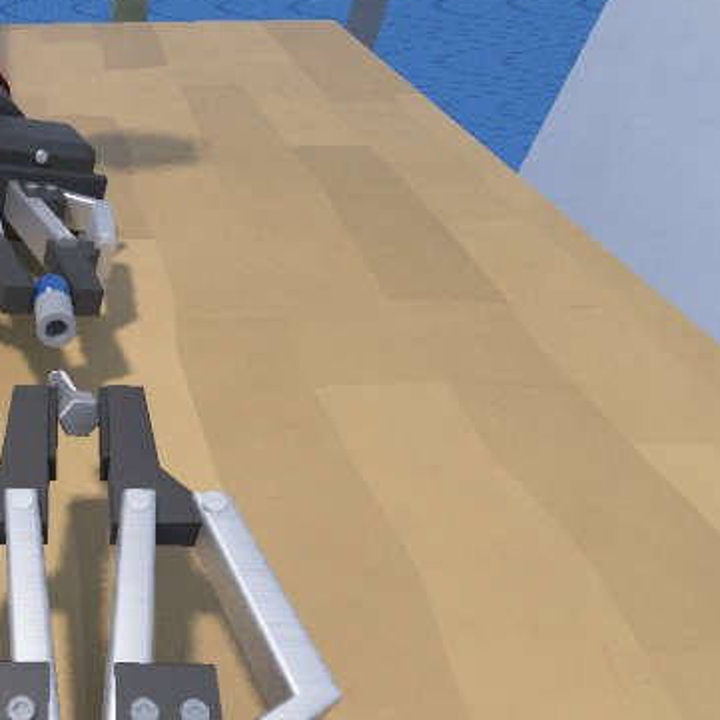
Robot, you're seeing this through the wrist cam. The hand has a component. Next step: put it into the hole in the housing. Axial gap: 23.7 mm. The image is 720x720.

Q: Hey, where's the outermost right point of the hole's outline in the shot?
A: (68, 328)
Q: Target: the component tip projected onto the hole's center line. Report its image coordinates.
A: (63, 376)
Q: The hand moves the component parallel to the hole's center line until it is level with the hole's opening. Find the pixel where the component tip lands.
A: (52, 333)
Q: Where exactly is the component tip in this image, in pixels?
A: (58, 380)
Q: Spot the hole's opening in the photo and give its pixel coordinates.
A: (56, 330)
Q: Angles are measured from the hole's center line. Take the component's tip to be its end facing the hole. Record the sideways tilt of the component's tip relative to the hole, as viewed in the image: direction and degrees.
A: Left, 10°
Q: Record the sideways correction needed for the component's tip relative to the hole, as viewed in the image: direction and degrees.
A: Right, 10°
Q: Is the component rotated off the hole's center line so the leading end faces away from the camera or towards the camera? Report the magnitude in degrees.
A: away, 11 degrees
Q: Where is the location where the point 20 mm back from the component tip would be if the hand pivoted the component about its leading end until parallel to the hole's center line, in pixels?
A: (64, 428)
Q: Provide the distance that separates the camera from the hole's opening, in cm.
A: 19.2 cm
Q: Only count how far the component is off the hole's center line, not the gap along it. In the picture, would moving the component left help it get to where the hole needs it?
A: No
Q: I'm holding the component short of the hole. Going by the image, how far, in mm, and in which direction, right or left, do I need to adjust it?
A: 1.5 mm, right
